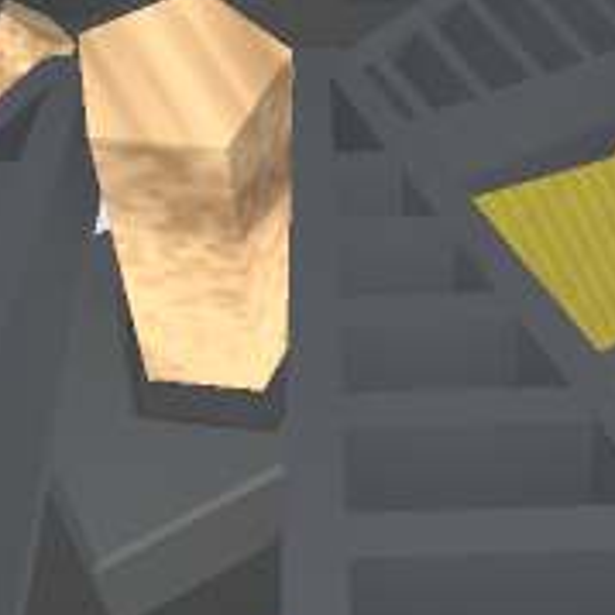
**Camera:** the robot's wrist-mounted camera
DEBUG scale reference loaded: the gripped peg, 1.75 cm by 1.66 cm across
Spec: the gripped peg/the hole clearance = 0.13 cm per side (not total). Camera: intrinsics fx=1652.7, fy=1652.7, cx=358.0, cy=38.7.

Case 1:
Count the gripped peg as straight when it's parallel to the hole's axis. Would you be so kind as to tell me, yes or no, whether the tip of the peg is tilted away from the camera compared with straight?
No

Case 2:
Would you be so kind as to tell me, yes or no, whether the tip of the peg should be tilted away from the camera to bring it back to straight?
Yes

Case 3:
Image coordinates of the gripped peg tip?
[220, 316]

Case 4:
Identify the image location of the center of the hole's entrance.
[219, 333]

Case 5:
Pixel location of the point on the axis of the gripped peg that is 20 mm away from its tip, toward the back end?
[197, 188]

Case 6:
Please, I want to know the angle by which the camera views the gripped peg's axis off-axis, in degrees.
33

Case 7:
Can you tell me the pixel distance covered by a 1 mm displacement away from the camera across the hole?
9.5

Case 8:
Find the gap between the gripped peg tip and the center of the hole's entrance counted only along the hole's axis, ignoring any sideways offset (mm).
3

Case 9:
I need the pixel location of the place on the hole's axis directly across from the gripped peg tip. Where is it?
[217, 319]

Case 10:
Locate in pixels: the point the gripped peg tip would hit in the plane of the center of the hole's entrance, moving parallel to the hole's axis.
[222, 329]
